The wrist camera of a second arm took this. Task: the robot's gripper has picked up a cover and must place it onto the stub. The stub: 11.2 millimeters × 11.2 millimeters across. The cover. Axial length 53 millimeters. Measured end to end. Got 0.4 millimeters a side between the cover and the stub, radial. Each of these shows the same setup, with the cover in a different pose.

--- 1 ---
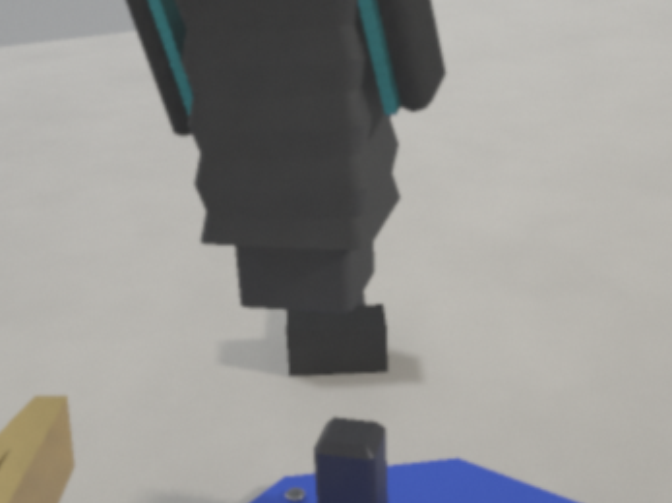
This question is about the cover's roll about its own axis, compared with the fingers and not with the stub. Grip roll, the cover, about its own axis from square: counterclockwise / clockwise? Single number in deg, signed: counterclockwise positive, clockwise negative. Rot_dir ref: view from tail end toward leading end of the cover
6
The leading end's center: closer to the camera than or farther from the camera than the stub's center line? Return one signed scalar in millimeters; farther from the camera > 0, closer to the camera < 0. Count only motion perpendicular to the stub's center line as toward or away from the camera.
-2.3
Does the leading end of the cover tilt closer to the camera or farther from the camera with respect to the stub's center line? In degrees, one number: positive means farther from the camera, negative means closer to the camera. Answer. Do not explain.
-2

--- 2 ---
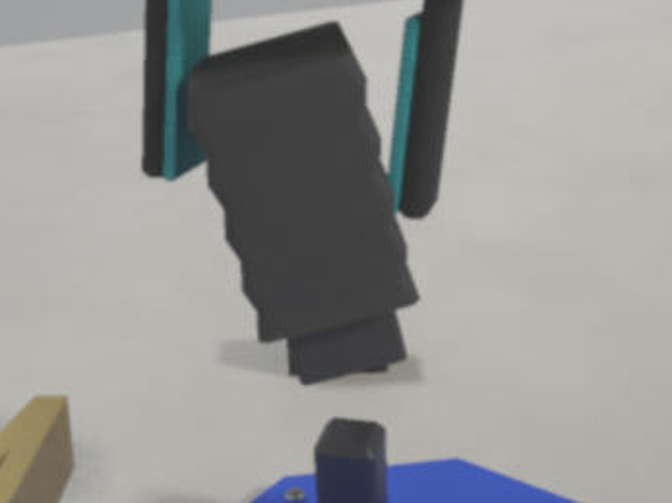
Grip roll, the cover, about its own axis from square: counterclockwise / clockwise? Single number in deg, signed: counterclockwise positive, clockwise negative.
21
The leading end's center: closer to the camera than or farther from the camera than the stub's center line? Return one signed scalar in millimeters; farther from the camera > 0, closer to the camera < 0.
3.0
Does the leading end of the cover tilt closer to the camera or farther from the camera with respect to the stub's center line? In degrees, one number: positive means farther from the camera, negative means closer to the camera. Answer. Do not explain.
3

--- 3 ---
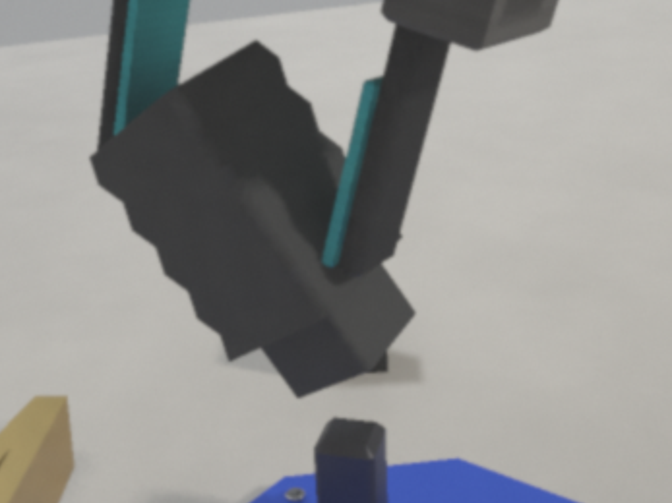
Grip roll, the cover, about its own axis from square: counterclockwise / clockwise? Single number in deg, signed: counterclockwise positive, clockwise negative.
7
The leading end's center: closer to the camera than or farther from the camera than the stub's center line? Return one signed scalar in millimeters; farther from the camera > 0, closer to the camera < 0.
-1.4
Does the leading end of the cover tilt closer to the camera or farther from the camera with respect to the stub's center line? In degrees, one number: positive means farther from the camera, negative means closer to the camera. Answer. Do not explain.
-11

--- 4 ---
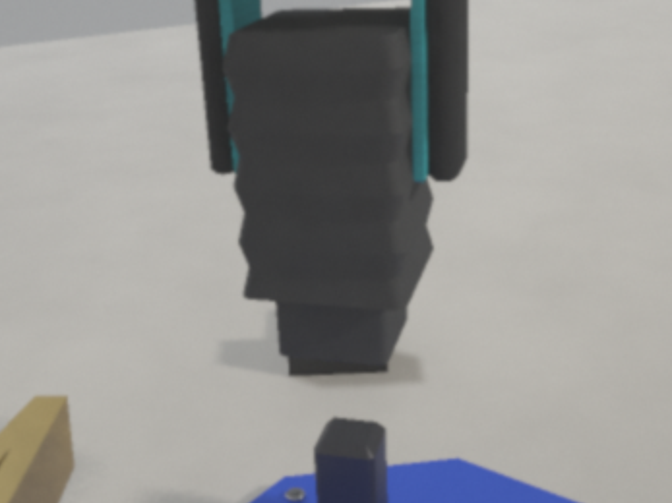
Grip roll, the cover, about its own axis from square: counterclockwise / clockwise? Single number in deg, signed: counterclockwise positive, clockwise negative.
0
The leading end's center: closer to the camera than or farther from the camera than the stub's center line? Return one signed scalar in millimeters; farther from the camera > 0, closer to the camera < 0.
0.0
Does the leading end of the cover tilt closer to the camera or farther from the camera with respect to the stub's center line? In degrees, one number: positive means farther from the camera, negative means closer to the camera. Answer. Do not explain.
0

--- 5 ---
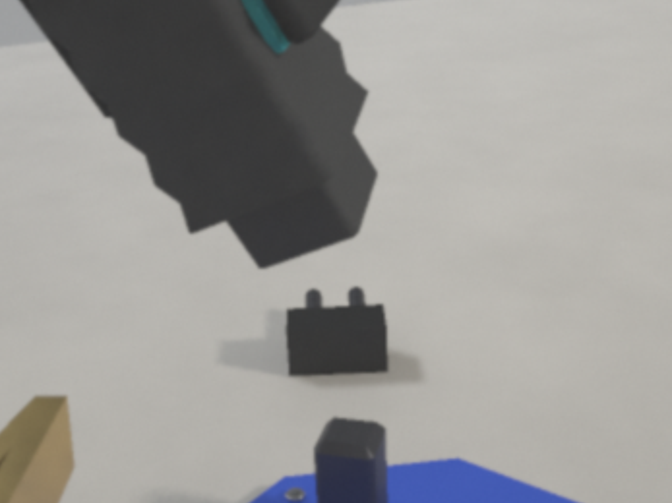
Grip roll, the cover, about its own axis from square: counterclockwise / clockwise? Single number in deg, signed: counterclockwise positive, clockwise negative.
11
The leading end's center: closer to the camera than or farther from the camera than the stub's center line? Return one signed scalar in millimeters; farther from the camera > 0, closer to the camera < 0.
-3.0
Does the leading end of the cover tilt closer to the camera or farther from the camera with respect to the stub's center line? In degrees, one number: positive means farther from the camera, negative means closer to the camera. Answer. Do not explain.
8

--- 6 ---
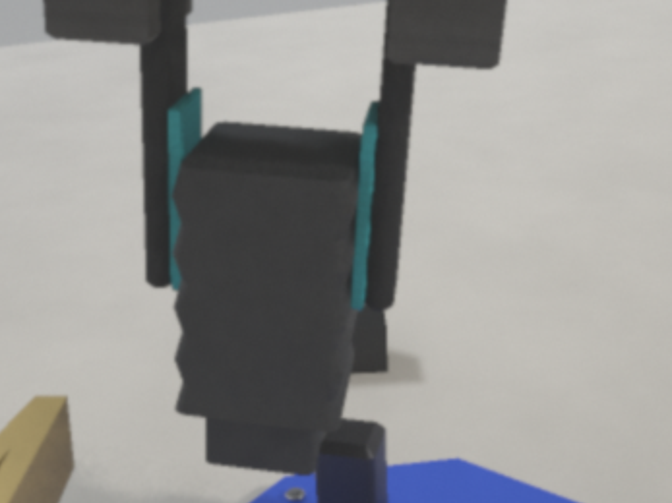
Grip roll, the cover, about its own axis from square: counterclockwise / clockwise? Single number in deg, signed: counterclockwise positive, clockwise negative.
0
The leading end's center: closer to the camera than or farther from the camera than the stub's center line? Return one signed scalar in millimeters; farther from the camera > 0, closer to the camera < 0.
-3.1
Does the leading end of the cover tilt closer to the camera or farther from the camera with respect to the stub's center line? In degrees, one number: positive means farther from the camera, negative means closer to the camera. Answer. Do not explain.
2

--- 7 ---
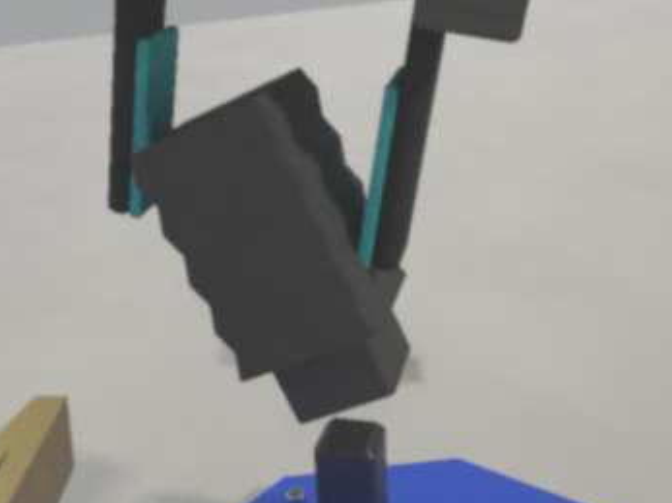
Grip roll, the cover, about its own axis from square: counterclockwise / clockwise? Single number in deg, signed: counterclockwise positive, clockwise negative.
-1
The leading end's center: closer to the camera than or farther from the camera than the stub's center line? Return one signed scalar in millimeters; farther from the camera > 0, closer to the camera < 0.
-0.3
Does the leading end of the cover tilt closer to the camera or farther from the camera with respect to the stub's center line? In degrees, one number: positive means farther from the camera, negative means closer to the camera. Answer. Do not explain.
-7

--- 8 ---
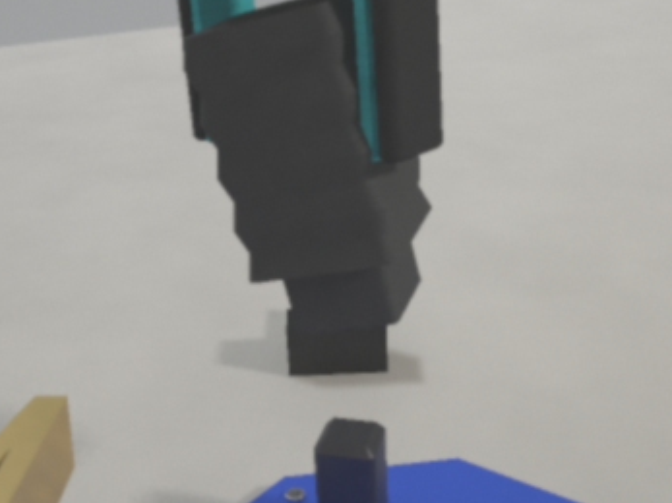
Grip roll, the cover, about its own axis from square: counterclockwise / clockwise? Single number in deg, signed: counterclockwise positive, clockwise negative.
22
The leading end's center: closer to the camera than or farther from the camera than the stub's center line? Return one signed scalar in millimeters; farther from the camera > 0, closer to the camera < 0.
6.3
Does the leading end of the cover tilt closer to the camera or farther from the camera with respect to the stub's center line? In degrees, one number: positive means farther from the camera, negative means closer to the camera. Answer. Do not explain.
-3
